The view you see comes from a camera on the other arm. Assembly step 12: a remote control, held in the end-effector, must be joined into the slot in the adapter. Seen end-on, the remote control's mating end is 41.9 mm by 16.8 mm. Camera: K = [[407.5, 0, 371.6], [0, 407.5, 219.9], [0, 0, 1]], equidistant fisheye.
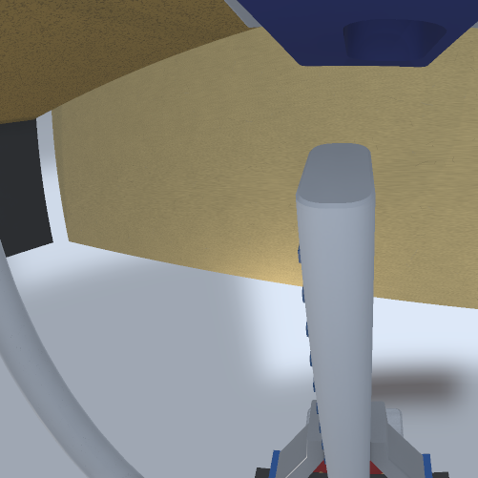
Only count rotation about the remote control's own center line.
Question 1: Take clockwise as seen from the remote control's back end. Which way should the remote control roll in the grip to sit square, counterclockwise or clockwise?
counterclockwise
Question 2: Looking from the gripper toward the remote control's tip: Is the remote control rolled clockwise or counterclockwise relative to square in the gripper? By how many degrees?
clockwise, 2.2 deg
